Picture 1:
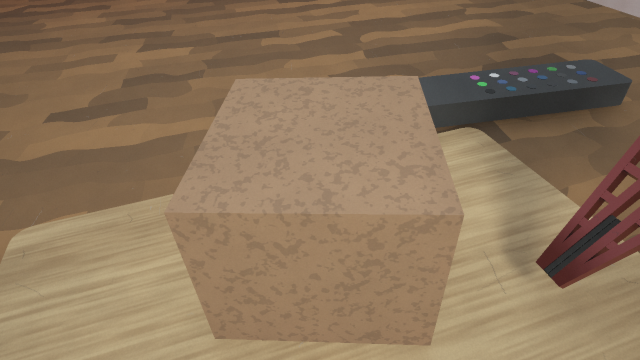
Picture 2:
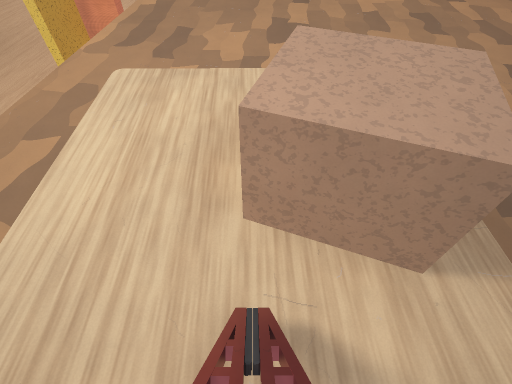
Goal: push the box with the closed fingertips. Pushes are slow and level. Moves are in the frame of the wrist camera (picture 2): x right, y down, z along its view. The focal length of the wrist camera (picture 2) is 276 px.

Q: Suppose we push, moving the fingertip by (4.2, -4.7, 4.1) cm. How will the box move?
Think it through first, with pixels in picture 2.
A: The push goes from (252, 312) to (331, 192).
In picture 2, it goes mostly up.
The center of mass is at (355, 141). Projected to the push's height, it's at (345, 169).
The push's line passes through the center of mass.
Pushing up, through the center of mass, slides it with almost no turn.
Answer: It slides along with almost no turn.

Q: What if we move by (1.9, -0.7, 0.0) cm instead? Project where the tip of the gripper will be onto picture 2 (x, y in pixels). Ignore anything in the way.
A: (300, 294)

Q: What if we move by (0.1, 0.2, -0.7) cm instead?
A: (253, 325)

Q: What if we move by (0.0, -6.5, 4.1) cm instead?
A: (253, 159)
